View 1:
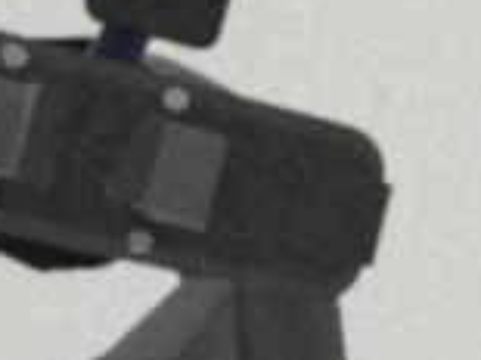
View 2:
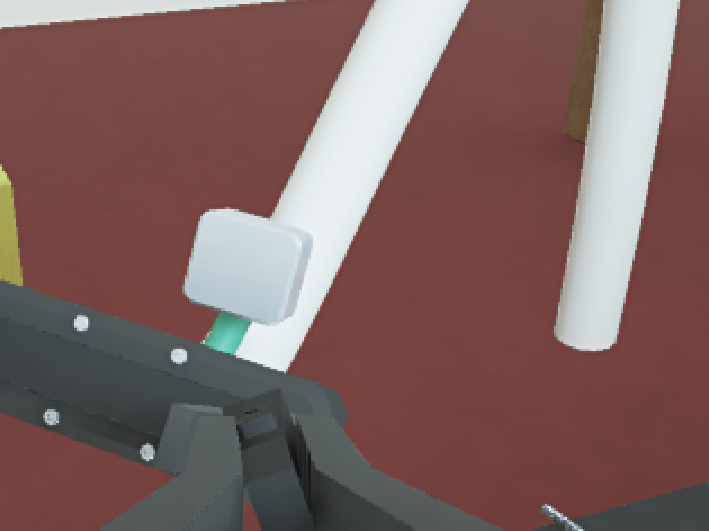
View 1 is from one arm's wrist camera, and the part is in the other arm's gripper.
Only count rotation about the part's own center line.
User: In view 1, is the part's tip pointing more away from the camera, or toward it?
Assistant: Toward
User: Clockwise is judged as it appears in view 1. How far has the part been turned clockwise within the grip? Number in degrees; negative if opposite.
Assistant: 19
